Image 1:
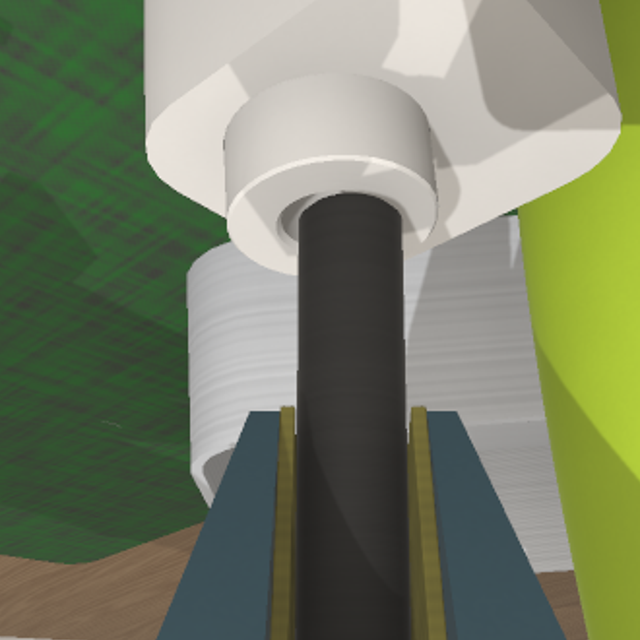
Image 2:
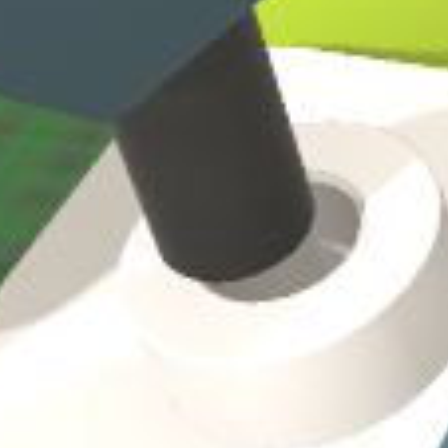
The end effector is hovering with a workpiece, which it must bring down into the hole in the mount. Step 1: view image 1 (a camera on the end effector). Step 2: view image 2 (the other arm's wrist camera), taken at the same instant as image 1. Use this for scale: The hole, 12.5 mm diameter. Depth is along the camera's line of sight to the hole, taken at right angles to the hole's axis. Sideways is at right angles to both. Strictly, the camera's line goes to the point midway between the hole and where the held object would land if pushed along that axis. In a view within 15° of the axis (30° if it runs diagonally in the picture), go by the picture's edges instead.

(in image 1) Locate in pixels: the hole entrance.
[333, 224]

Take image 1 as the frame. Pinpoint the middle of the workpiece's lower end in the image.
[350, 216]

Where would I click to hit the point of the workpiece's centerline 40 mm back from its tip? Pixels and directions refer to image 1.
[352, 549]

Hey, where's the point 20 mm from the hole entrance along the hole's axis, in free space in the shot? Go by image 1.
[344, 375]

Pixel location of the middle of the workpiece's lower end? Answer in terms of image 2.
[238, 228]

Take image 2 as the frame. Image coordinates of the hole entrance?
[279, 233]

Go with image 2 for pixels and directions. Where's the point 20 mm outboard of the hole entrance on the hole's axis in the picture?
[197, 58]

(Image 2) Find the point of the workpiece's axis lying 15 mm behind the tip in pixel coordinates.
[193, 100]

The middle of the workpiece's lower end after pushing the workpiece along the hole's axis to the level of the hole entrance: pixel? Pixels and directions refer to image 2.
[241, 233]

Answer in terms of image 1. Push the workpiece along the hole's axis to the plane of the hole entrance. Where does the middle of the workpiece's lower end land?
[349, 211]

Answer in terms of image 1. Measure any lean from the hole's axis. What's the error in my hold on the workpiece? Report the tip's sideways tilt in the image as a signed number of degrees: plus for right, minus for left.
4°

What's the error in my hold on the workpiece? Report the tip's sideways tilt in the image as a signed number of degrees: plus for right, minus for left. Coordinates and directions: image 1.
4°

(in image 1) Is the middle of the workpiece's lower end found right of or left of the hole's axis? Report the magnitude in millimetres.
right, 2.1 mm

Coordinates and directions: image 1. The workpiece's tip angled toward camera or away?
toward

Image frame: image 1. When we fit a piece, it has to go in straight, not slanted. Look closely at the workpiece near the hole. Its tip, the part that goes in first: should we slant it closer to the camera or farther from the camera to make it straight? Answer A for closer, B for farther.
B

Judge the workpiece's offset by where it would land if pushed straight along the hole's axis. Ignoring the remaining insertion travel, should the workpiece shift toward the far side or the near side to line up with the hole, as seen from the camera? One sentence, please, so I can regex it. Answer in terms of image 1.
It should shift toward the far side.

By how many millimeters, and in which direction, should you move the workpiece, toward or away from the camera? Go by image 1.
2.4 mm away from the camera

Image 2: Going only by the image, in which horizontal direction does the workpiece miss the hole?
Leftward

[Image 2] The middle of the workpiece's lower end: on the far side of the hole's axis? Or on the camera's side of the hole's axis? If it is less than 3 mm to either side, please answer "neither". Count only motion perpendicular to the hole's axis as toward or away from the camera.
neither
